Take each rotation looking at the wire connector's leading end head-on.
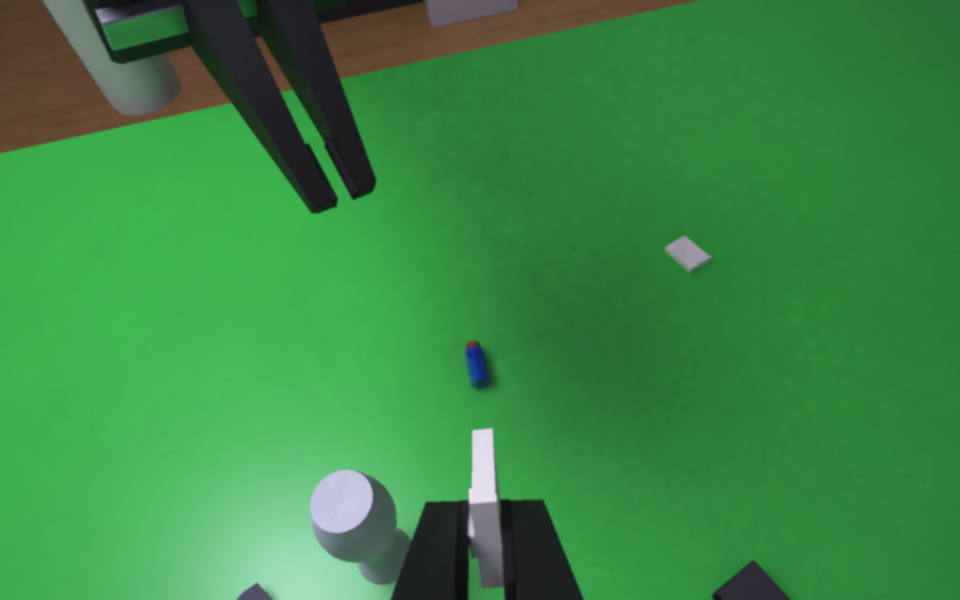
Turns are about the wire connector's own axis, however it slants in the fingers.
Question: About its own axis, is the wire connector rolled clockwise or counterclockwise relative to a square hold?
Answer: clockwise
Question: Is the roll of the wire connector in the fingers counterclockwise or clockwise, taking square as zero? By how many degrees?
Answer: clockwise, 5°
